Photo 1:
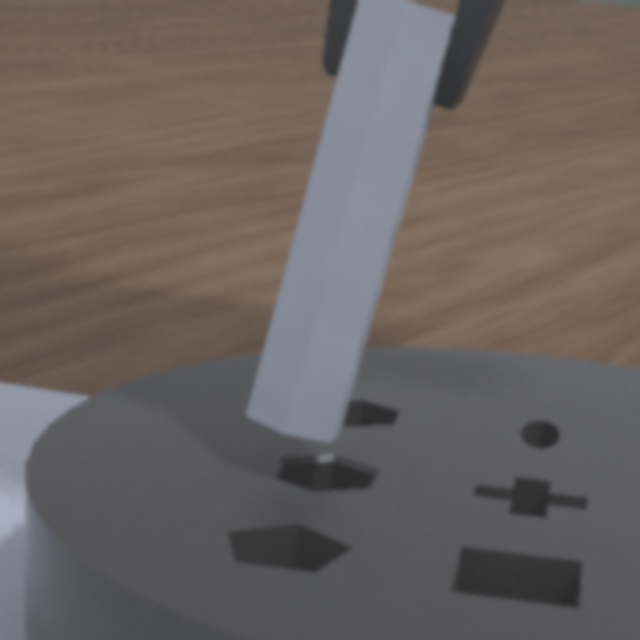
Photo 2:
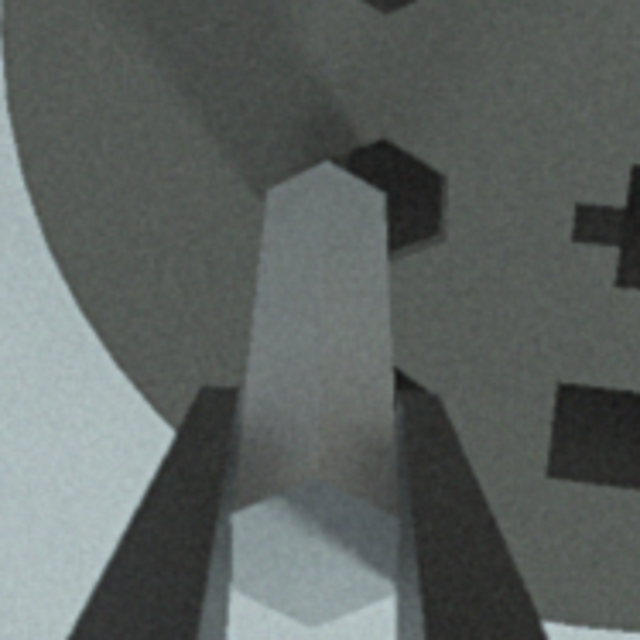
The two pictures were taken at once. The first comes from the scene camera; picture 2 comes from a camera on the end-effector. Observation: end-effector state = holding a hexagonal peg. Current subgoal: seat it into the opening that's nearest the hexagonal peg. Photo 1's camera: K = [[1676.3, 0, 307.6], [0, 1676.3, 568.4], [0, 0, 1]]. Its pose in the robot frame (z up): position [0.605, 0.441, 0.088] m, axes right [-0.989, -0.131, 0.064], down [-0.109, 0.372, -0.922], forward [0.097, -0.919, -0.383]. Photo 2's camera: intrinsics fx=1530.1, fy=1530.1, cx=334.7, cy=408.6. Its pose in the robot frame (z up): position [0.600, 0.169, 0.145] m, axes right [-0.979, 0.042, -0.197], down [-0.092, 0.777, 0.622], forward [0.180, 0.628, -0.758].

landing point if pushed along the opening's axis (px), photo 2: [336, 193]
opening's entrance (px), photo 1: [324, 472]
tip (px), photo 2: [324, 223]
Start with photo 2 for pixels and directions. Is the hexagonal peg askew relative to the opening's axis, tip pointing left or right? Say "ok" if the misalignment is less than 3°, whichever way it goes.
left
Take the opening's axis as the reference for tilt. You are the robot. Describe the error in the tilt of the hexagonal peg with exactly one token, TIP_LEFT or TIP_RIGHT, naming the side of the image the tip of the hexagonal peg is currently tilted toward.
TIP_LEFT
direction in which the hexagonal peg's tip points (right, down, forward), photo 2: [0.01, -0.54, 0.84]
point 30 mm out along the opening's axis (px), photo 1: [342, 228]
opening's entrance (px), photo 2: [381, 202]
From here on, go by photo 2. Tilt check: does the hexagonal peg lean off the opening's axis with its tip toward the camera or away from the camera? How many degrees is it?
away, 10°
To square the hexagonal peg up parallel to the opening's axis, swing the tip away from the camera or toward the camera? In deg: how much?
toward, 10°
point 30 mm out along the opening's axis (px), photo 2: [317, 393]
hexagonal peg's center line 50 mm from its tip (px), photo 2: [314, 549]
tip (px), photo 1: [293, 424]
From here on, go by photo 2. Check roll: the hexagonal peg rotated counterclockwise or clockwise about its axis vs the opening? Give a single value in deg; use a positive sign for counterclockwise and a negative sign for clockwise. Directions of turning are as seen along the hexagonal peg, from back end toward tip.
-1
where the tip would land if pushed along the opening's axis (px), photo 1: [290, 467]
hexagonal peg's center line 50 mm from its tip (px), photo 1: [409, 10]
